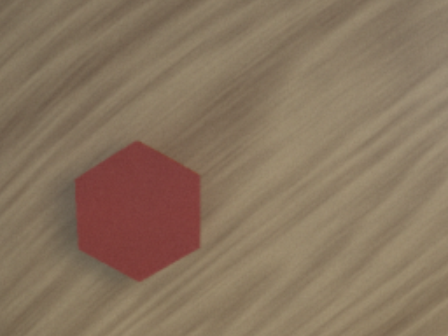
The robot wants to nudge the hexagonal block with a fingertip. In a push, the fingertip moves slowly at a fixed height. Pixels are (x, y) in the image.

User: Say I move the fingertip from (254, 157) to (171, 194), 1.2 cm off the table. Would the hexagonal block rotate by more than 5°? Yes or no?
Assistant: No
